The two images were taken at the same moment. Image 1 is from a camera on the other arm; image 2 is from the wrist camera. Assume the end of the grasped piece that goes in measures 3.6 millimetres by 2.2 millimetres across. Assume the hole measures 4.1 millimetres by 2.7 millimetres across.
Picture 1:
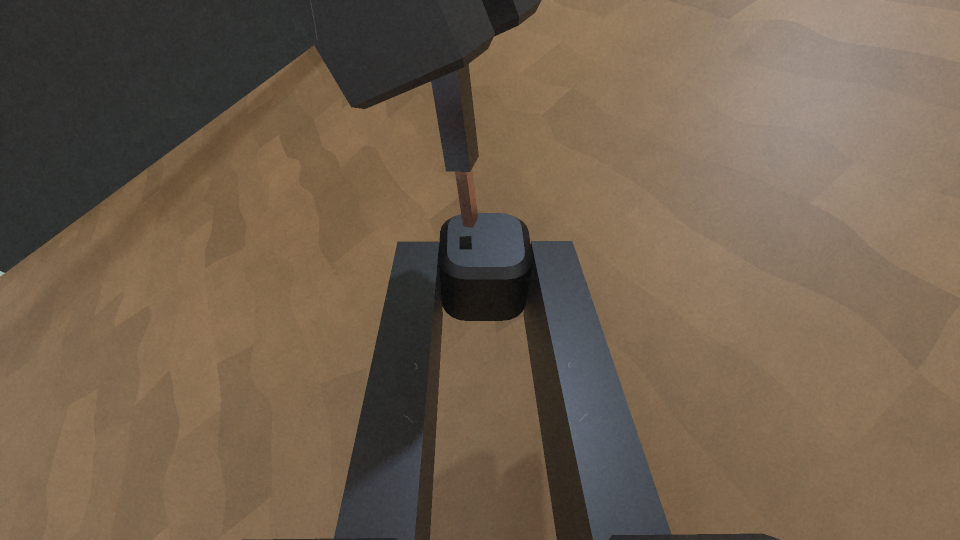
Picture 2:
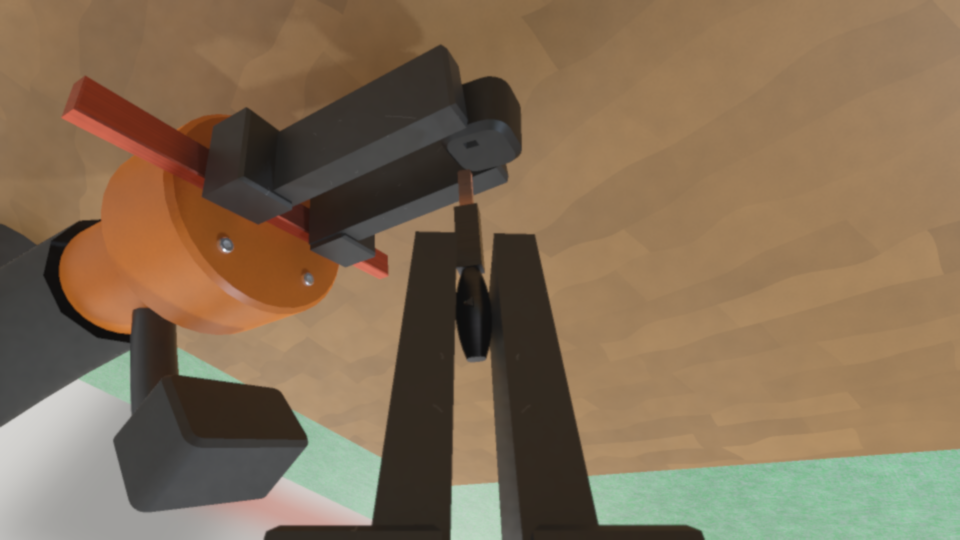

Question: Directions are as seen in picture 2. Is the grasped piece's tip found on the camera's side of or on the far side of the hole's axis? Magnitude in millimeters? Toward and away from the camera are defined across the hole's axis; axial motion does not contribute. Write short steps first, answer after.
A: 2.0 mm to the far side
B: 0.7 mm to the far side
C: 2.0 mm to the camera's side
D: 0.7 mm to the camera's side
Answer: Picture 2: tip at (464, 172), hole at (471, 144)
Picture 1: tip at (470, 223), hole at (465, 242)
Let g be the gap along the axis, d the offset away from picture 2's camera, and s the offset to the right in picture 2
s ≈ -1.5 mm
In picture 2 it looks 7.4 mm out along the axis: 0.8 g + 0.6 d = 7.4
In picture 1 it looks 1.1 mm across the axis (right is positive): 0.89 d + 0.46 s = 1.1
Solving: g = 7.7 mm, d = 2.0 mm
Answer: A

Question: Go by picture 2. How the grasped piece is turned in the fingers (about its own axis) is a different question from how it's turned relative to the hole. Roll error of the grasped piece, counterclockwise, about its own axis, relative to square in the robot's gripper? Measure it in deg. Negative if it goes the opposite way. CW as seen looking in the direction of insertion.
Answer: +13

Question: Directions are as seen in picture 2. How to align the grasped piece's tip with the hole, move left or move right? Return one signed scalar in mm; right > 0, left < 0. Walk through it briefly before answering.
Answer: Tip at (464, 172), hole at (471, 144)
Gap along the axis ≈ 7.7 mm
Pushed straight in, it lands at (465, 148)
Its miss has a component of 5.5 px left
Scale that way ≈ 3.56 px/mm
Offset = 5.5 / 3.56 = 1.5 mm
Answer: +1.5

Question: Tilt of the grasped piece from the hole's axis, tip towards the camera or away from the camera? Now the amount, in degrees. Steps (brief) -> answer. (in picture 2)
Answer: If it were straight, the grasped piece would be seen about 57° from end-on
It's seen about 47° from end-on
Its back end leans 57 - 47 = 10° towards the camera, so its tip points away from the camera
Answer: 10° away
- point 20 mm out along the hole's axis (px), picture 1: (465, 165)
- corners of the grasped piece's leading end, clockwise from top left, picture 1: (468, 219), (476, 219), (473, 227), (464, 227)
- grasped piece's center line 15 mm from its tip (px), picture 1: (461, 154)
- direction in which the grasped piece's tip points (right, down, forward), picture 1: [0.11, 0.77, 0.63]
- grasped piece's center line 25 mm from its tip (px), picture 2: (469, 247)
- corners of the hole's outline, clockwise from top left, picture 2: (462, 143), (475, 139), (479, 145), (466, 148)
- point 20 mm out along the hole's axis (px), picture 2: (469, 207)
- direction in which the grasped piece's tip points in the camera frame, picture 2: [-0.06, -0.85, 0.52]
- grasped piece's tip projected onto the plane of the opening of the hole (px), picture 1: (470, 250)
